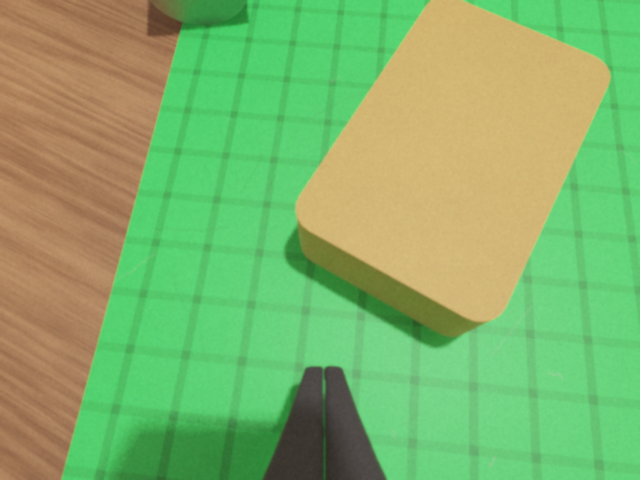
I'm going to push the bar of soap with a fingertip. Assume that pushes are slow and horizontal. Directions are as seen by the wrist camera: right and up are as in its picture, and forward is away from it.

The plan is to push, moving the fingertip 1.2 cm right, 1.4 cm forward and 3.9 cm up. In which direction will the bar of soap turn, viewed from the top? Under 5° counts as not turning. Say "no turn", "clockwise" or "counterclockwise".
clockwise
